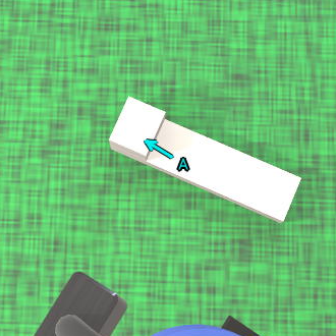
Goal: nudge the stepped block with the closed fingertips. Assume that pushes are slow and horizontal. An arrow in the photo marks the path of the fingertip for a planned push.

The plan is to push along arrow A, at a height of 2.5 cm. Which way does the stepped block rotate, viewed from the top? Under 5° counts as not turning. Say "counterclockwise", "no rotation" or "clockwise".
no rotation
